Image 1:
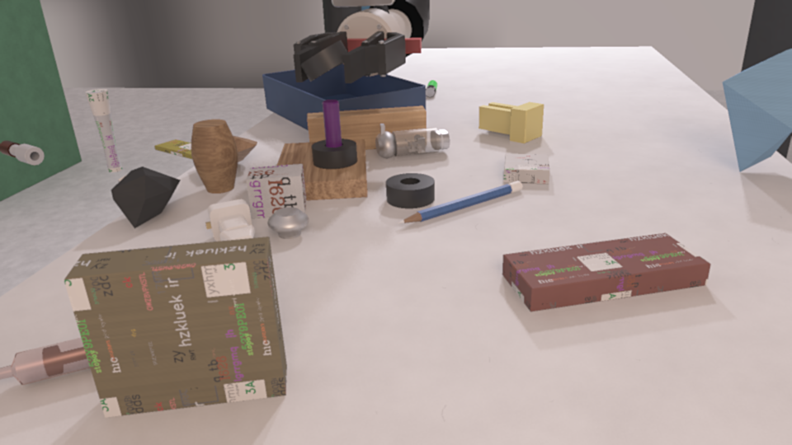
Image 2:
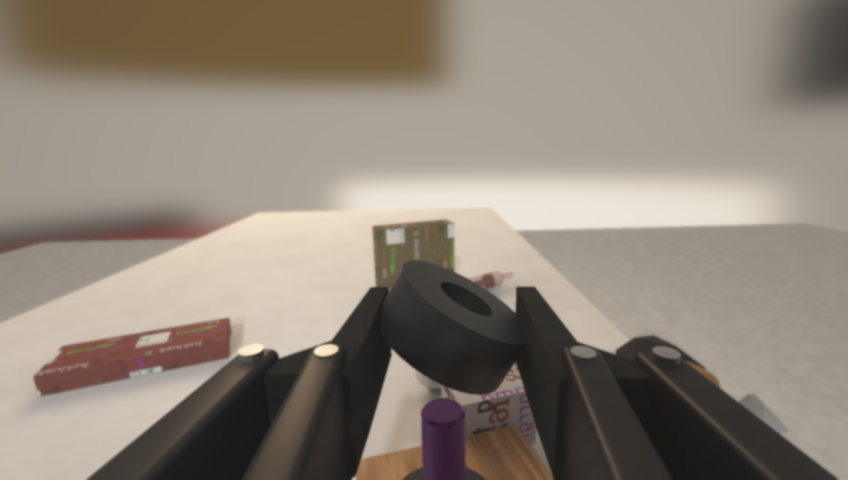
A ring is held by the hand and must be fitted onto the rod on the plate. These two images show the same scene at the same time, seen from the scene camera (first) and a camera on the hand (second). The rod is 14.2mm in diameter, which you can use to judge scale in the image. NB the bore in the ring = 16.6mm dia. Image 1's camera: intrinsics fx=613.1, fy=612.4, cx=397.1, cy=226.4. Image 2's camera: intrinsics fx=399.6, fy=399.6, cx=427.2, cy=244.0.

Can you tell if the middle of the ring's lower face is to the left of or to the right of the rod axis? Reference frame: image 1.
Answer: Right
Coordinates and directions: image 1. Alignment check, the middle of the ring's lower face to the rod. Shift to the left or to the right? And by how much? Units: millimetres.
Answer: Left, 2.5 mm
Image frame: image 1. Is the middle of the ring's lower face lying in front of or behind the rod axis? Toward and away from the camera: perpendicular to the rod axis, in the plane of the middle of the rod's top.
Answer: Behind
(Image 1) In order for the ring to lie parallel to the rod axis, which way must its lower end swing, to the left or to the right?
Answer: Left
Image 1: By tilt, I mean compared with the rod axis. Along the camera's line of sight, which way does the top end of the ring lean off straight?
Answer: Away from the camera
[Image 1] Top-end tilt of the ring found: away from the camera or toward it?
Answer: The top end is tilted 10° away from the camera.
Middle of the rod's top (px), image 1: [330, 101]
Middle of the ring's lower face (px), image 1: [330, 69]
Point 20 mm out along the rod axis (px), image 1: [328, 77]
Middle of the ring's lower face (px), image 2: [439, 344]
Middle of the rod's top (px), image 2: [442, 409]
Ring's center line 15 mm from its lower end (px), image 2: [464, 301]
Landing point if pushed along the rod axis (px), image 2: [440, 421]
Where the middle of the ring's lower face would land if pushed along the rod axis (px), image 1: [333, 99]
